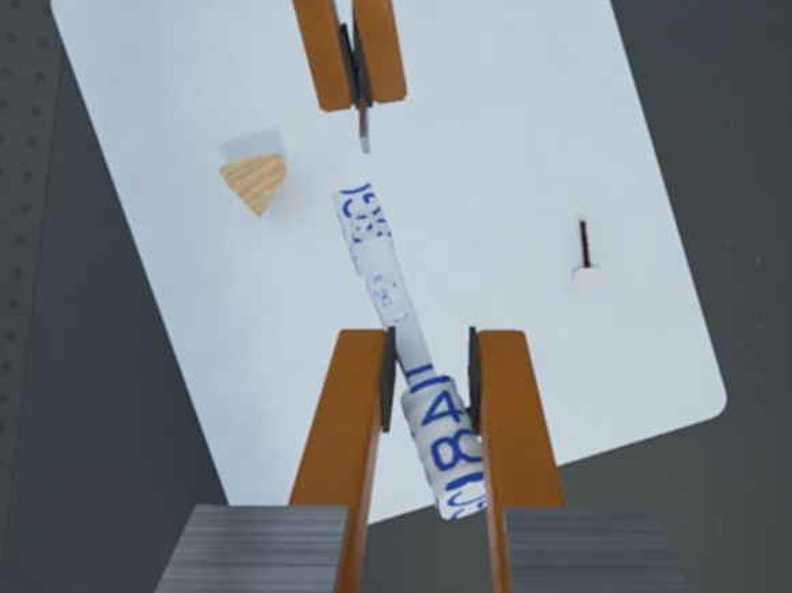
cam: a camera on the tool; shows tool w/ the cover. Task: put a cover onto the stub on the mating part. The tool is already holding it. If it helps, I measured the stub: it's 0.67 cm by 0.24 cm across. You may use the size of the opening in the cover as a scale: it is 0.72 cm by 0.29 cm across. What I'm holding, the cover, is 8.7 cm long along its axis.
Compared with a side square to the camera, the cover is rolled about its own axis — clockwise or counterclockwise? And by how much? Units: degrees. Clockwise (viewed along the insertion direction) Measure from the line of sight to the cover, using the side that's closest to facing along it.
5° clockwise
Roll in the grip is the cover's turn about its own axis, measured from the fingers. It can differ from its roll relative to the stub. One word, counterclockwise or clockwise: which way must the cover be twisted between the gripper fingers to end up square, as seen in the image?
clockwise
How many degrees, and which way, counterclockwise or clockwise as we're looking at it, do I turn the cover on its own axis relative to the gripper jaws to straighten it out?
4 degrees clockwise
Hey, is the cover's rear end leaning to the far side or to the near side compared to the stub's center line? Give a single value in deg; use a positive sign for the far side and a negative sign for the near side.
-2
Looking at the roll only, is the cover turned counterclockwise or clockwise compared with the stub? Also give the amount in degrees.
3° clockwise
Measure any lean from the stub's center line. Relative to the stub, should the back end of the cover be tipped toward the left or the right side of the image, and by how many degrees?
Toward the left side, 14 degrees
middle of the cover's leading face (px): [355, 206]
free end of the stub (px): [365, 145]
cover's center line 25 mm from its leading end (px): [381, 273]
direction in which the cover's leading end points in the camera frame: [-0.33, -0.74, 0.58]
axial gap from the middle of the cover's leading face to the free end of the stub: 24 mm
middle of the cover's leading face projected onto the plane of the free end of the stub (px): [354, 146]
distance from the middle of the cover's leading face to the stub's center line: 3 mm
